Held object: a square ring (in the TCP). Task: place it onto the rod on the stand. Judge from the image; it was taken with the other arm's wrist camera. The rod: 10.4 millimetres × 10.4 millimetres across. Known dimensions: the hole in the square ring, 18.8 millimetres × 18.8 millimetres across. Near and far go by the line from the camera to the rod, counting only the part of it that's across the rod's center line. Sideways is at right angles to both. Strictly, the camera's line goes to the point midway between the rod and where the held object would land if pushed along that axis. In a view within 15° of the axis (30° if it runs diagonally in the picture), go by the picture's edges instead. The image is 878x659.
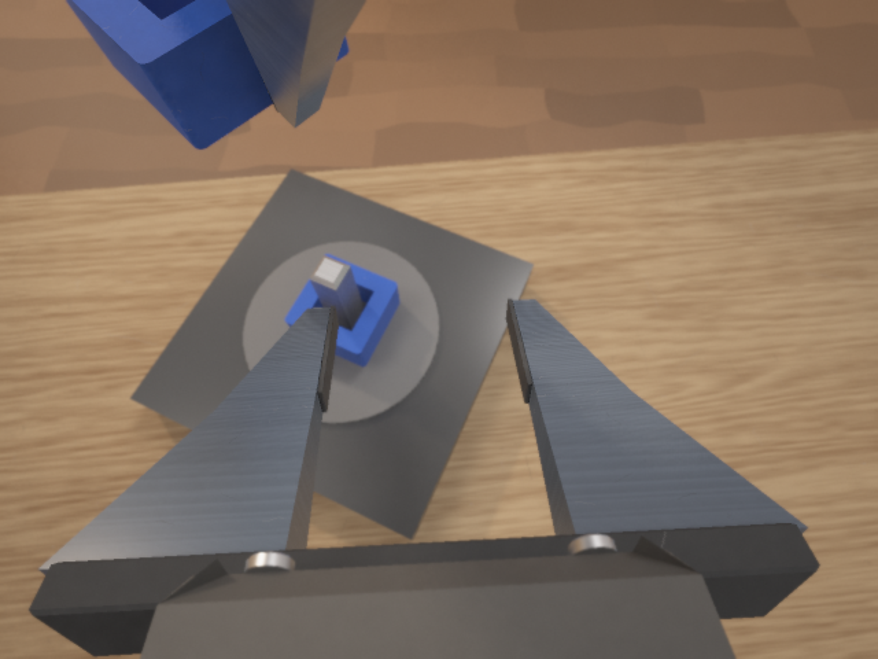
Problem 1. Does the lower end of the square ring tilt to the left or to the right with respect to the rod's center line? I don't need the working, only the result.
right

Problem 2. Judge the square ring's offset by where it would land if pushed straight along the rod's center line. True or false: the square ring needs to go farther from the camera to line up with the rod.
True

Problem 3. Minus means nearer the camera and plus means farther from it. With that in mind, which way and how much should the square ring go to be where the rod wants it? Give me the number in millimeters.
+2.2 mm

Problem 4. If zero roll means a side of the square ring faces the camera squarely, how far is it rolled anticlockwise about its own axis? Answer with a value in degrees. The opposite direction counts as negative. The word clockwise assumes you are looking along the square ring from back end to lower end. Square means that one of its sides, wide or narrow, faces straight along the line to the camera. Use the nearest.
16.2

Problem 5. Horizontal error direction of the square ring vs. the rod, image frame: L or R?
L

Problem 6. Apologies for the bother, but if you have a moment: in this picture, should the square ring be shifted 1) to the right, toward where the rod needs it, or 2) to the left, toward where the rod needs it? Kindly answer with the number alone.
1

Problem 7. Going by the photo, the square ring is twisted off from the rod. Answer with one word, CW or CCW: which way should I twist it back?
CCW

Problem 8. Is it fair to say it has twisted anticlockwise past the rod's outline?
No

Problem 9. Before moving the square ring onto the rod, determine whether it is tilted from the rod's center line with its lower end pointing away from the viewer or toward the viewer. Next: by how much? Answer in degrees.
toward, 5.3°
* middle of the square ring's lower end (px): (229, 58)
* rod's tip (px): (329, 270)
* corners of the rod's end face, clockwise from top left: (325, 257), (343, 265), (333, 282), (314, 274)
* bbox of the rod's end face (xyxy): [314, 257, 343, 282]
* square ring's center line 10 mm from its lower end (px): (203, 5)
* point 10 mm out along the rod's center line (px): (323, 255)
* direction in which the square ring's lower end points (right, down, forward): [0.08, 0.43, 0.90]
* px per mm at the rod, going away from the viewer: 2.6
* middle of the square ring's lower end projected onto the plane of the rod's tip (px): (324, 278)
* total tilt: 6.1°
